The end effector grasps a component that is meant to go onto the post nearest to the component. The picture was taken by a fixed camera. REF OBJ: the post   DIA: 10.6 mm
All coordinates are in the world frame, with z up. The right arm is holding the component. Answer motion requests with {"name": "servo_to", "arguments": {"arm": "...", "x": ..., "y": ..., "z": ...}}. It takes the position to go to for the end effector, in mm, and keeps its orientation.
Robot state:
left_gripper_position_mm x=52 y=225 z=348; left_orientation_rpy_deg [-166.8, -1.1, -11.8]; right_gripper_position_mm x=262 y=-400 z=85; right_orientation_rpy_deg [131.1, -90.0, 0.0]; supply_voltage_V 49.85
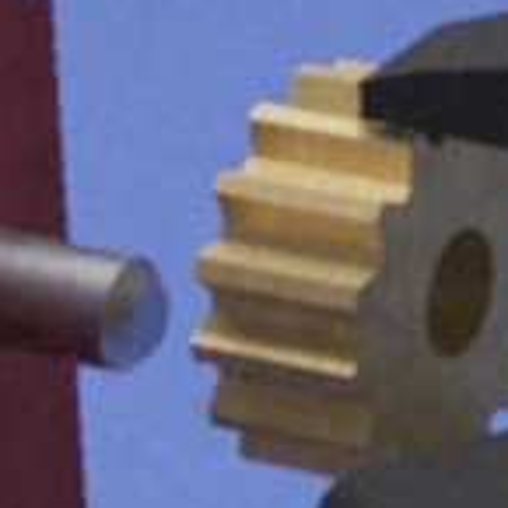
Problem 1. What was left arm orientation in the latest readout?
[-166.8, -1.1, -11.8]
